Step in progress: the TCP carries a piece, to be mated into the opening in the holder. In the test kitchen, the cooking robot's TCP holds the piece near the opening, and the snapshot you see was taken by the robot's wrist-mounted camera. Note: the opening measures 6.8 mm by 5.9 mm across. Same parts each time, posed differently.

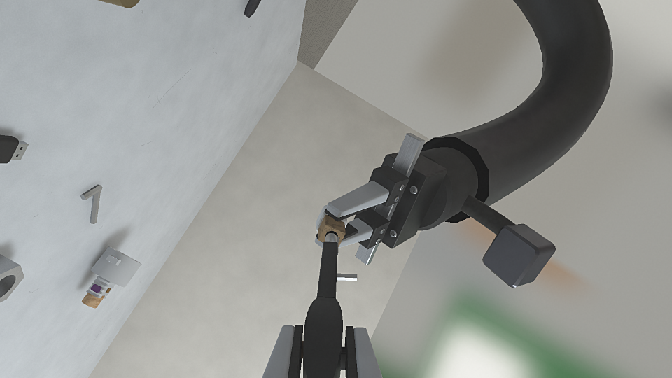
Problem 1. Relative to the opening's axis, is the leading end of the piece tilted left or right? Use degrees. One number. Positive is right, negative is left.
2

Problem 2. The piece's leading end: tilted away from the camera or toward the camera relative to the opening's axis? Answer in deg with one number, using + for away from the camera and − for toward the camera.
-1

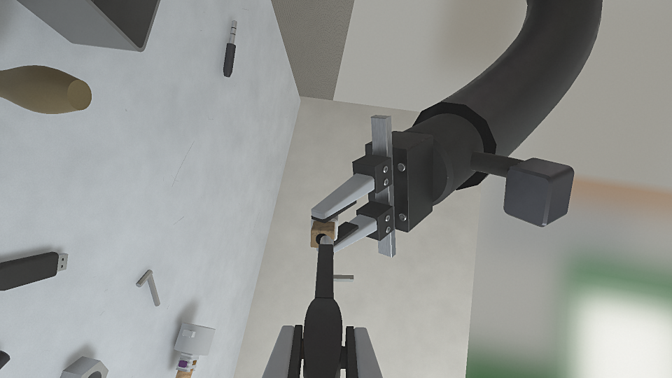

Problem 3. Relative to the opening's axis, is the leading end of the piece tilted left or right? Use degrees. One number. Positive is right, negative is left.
-4

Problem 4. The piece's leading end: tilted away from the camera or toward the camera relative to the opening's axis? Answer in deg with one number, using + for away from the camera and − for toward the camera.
-3

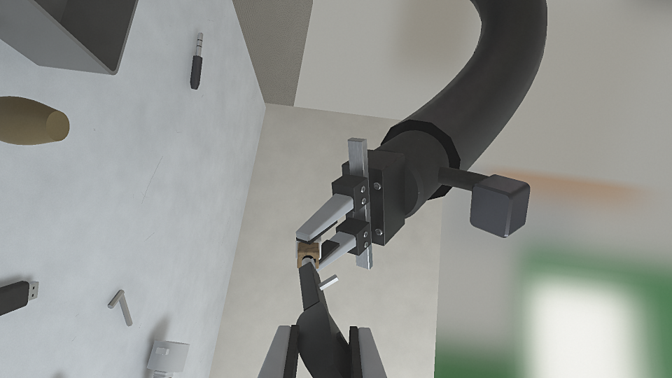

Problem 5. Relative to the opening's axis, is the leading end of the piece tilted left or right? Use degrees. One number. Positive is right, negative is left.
-5

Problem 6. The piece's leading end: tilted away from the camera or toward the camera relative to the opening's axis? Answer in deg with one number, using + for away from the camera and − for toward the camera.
6

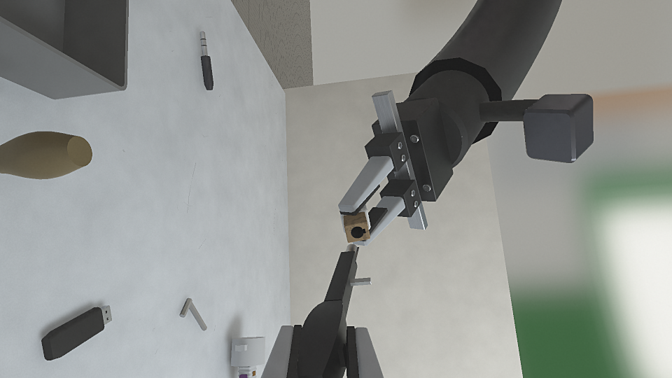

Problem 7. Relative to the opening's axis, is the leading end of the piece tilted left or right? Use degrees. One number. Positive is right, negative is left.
9

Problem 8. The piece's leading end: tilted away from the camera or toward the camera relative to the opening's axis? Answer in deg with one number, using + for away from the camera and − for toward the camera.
5
